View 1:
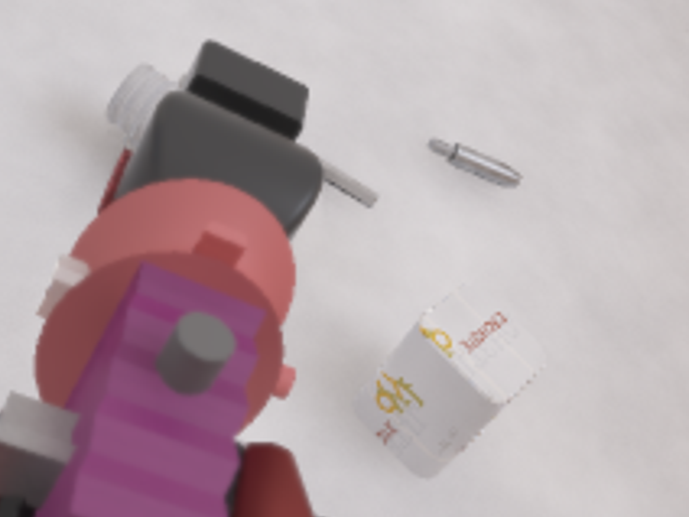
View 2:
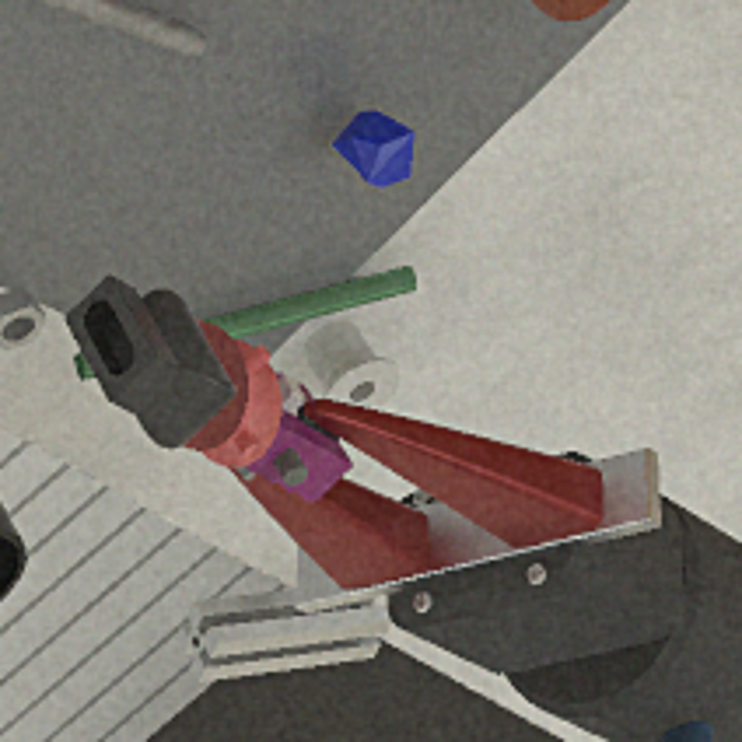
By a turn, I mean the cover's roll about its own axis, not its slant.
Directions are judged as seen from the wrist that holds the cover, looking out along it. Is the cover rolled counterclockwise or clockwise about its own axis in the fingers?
clockwise
